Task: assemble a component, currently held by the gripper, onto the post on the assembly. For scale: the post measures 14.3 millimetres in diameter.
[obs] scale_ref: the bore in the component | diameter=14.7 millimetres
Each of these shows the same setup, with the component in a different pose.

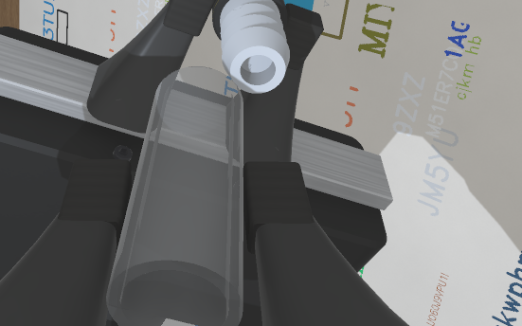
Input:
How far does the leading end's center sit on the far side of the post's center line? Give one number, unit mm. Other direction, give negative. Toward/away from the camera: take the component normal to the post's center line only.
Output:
6.7
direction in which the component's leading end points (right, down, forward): [0.07, -0.51, 0.86]

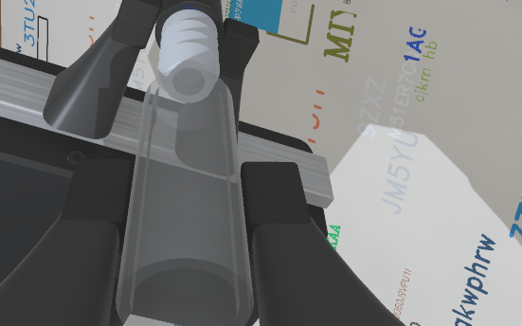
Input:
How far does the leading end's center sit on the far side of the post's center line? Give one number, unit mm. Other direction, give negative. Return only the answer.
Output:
0.0
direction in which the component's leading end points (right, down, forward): [0.00, -0.50, 0.87]

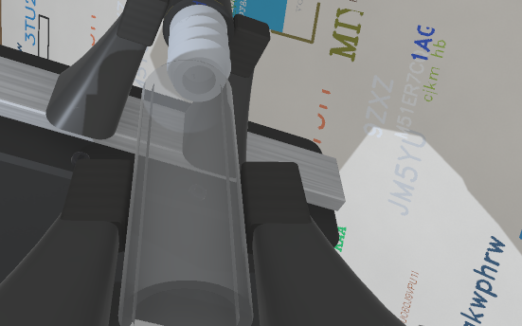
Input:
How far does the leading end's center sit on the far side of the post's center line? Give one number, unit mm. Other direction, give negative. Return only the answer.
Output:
0.7
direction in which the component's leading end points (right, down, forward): [-0.01, -0.60, 0.80]

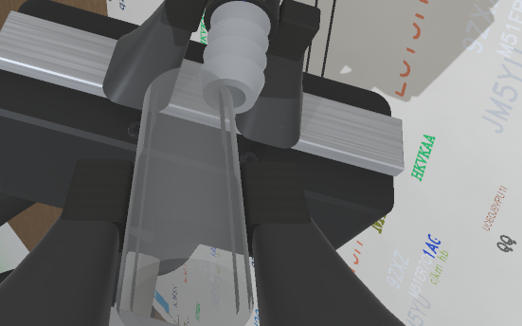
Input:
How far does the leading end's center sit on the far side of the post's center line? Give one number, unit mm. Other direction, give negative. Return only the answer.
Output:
1.2
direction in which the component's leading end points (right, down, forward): [0.00, -0.50, 0.87]

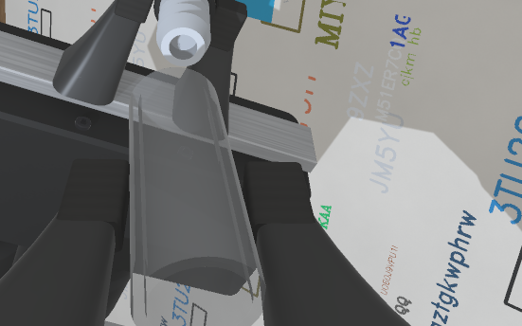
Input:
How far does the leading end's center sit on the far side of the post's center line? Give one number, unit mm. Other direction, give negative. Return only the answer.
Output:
-1.4
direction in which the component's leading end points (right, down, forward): [-0.11, -0.50, 0.86]

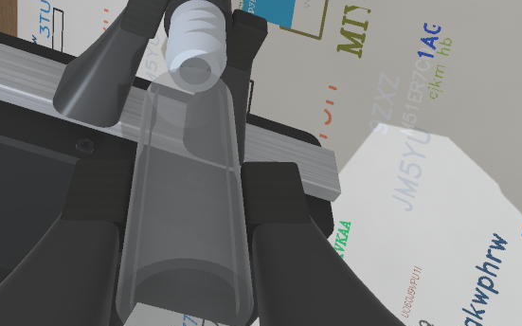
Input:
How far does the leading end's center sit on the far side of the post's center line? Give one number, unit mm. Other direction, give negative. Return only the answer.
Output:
1.6
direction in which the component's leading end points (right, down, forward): [0.00, -0.50, 0.87]

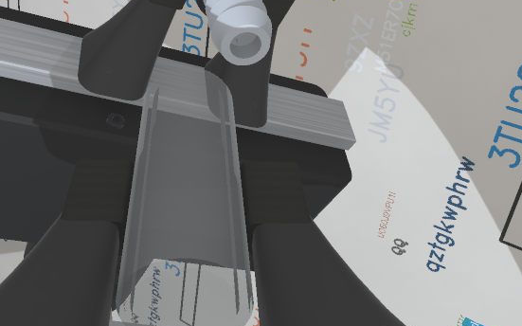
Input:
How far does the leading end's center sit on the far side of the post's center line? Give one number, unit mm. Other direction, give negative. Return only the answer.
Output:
2.1
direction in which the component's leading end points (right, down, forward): [0.00, -0.50, 0.87]

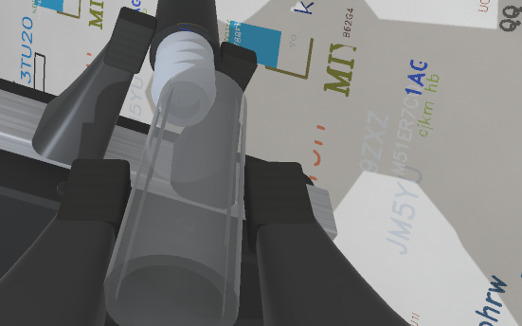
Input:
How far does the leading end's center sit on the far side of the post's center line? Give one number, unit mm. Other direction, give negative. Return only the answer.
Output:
-0.5
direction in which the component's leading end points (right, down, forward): [0.10, -0.49, 0.87]
